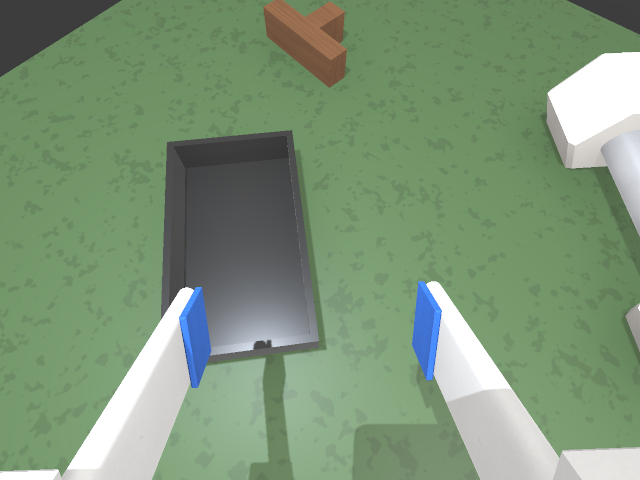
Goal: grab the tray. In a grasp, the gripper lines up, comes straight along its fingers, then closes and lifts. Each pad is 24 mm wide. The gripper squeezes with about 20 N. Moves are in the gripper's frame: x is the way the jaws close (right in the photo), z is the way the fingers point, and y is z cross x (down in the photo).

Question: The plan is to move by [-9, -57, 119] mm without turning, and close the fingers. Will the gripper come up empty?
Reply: Yes
